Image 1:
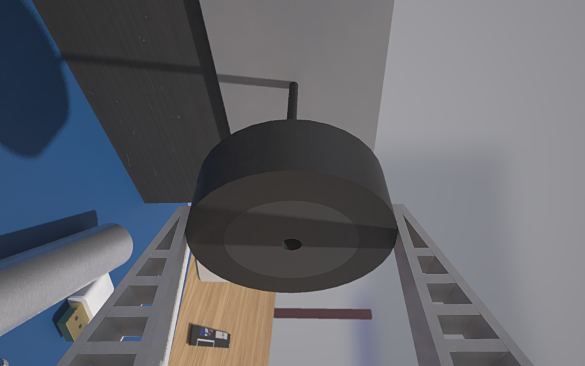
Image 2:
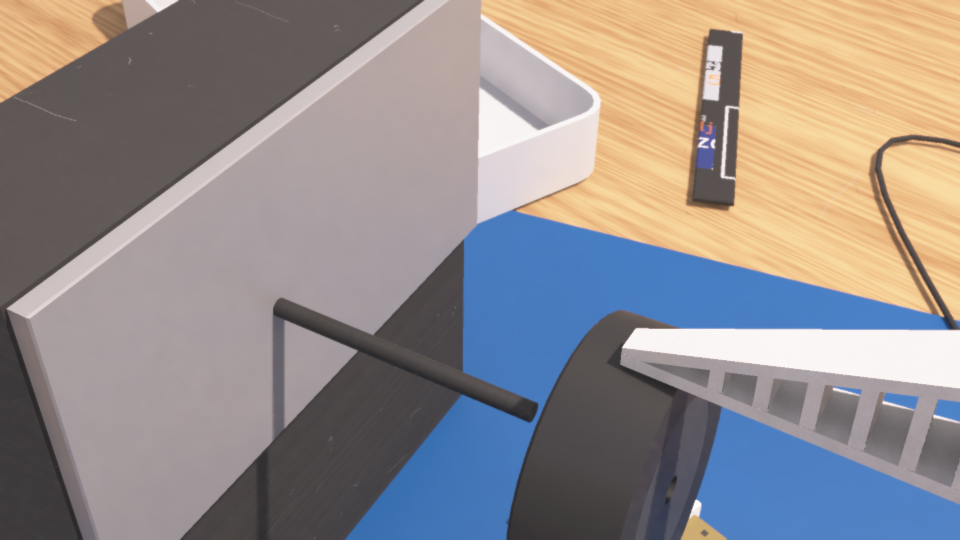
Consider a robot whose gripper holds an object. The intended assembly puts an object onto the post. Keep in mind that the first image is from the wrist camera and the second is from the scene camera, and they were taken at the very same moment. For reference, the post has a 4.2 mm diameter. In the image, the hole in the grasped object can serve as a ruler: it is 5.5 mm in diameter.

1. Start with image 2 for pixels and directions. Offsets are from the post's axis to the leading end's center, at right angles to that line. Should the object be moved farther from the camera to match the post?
Yes
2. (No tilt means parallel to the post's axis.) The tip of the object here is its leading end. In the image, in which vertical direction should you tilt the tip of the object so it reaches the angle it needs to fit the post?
Up
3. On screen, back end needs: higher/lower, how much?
Lower, 2°
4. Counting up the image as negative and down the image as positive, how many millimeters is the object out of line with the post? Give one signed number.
+3.9 mm
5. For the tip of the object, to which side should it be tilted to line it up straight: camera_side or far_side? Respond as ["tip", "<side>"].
["tip", "camera_side"]
